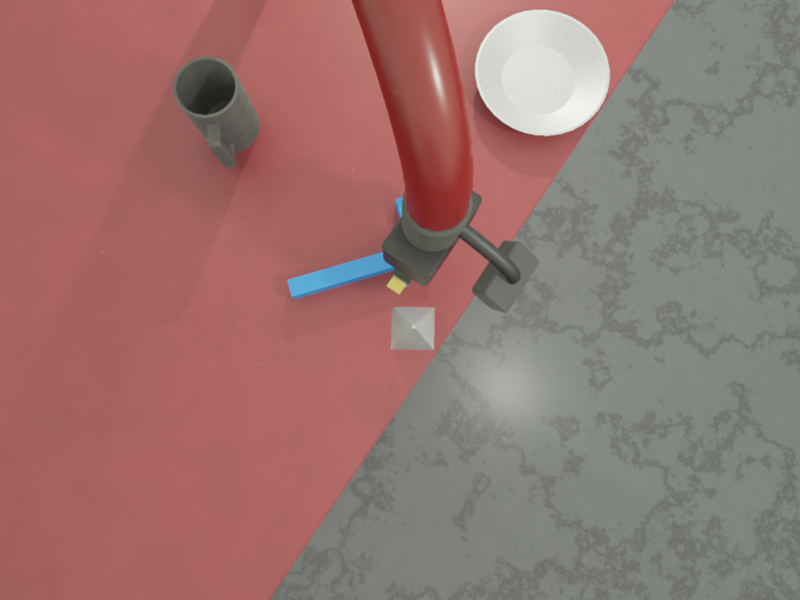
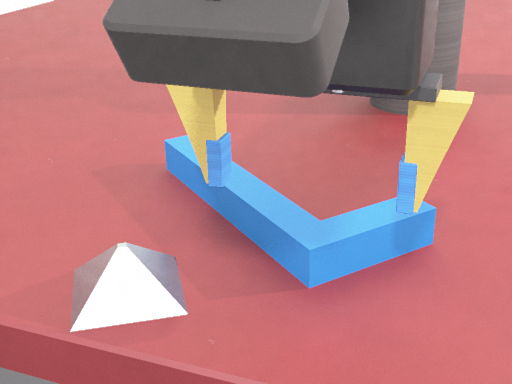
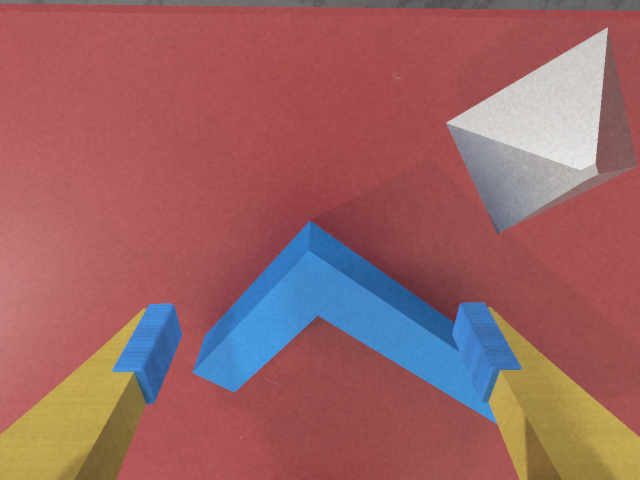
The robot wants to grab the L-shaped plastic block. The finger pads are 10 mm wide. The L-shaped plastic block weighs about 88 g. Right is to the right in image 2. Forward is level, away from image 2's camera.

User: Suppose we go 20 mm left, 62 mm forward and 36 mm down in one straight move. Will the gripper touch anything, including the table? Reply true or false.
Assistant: true
